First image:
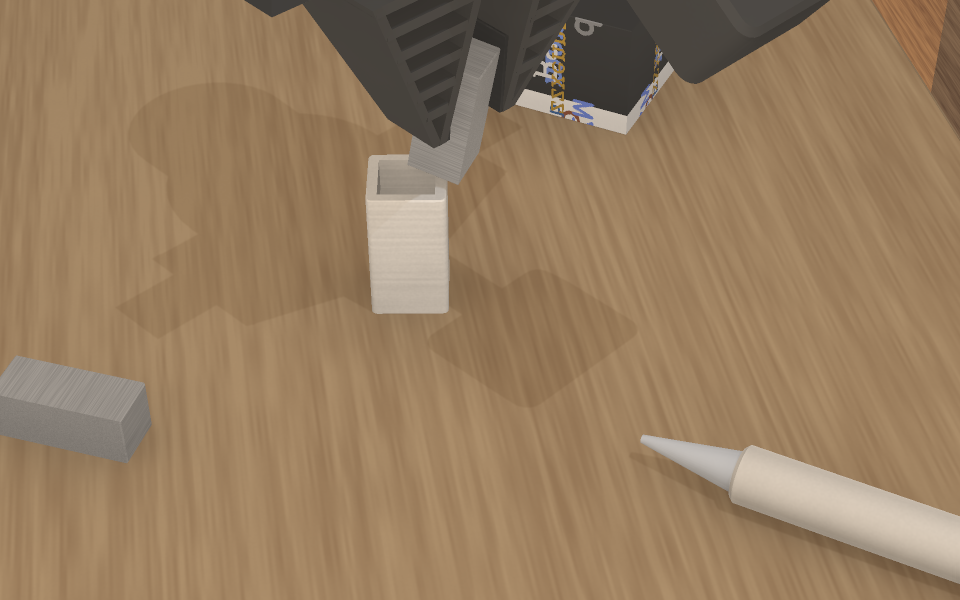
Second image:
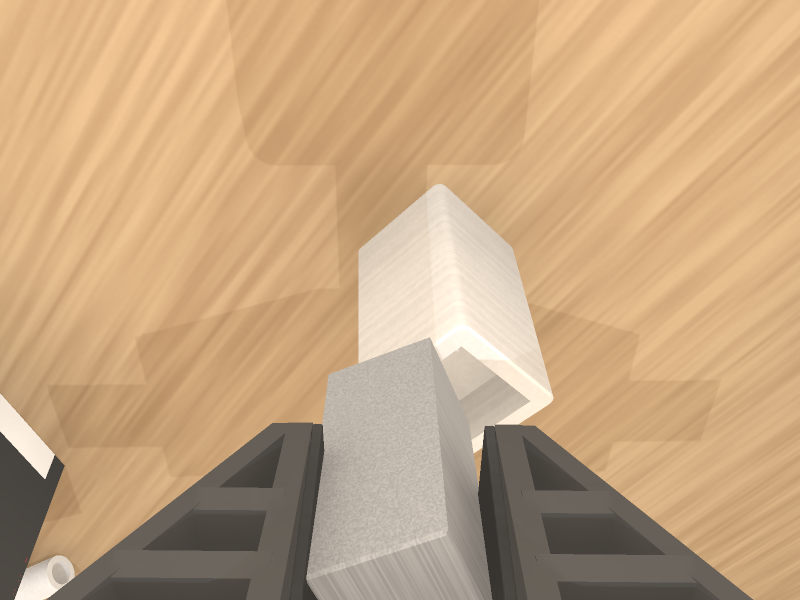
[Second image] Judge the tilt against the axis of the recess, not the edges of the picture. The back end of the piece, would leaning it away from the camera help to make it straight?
Yes

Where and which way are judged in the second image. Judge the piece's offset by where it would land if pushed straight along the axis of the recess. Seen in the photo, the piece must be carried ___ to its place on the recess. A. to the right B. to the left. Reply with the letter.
A

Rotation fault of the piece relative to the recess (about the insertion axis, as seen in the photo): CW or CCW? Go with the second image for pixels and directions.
CW

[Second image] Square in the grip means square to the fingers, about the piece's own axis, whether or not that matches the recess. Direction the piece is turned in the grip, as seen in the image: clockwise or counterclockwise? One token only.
counterclockwise

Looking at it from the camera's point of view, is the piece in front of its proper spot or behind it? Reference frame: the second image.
front
